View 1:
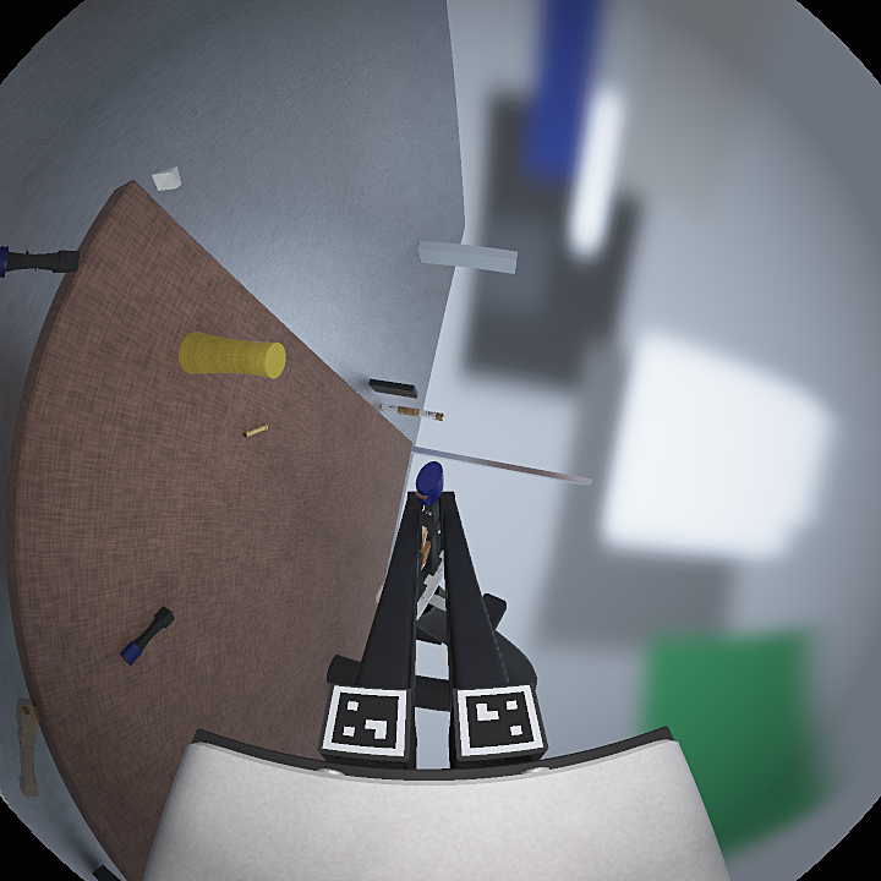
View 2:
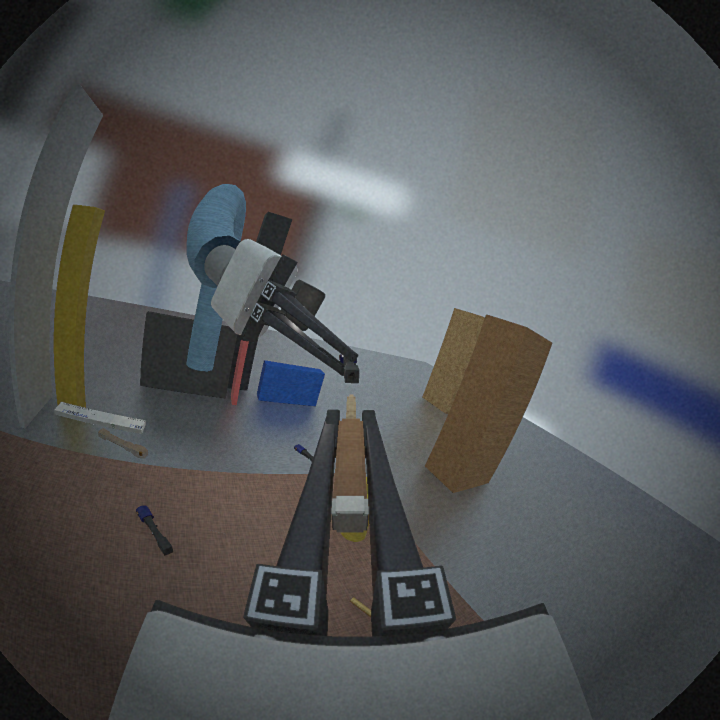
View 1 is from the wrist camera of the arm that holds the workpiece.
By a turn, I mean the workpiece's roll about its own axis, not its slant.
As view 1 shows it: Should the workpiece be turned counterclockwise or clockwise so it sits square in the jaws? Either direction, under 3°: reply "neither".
counterclockwise
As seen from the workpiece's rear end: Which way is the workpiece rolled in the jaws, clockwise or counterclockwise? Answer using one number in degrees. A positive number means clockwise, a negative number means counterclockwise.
+27
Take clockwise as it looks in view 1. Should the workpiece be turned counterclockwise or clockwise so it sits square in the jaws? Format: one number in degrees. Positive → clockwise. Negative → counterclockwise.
-27
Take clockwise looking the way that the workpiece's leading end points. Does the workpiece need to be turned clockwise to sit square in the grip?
no
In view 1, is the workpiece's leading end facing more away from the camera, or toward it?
away
